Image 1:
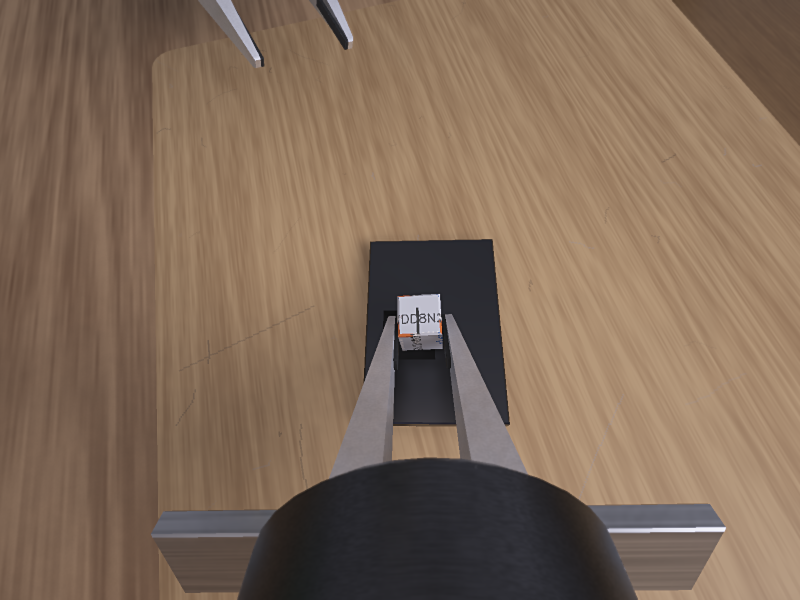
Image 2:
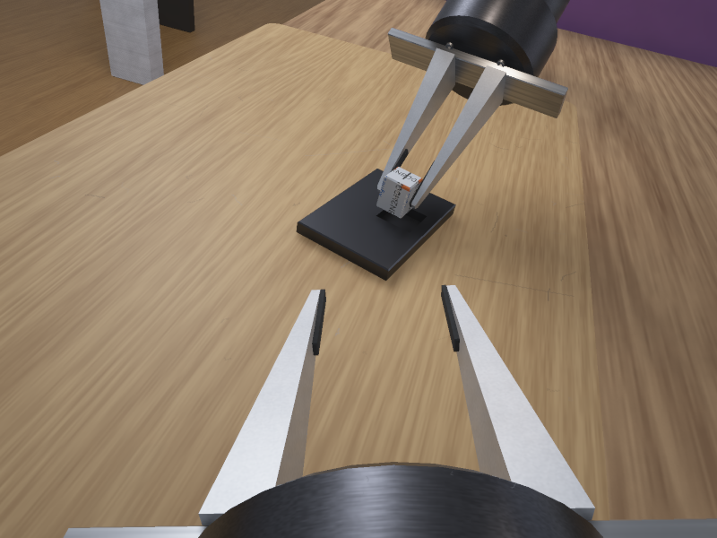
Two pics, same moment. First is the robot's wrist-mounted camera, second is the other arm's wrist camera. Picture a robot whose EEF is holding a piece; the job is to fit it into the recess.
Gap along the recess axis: 0.35 cm
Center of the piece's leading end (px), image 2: (394, 207)
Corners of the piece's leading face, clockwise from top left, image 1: (403, 315), (438, 313), (440, 347), (404, 349)
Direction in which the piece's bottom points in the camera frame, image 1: [0.10, 0.38, 0.92]
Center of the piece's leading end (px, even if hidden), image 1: (421, 331)
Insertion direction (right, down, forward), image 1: [0.05, 0.40, 0.91]
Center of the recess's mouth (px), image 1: (408, 334)
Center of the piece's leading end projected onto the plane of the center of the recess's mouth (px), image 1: (421, 333)
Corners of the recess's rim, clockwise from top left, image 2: (375, 215), (394, 200), (427, 216), (409, 232)
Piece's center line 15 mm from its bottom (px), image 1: (419, 319)
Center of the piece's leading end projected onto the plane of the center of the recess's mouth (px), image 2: (393, 212)
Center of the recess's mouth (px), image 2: (401, 216)
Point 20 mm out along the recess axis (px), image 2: (409, 188)

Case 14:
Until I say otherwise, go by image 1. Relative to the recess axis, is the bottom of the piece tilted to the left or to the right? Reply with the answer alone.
Right
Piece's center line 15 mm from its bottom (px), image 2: (401, 186)
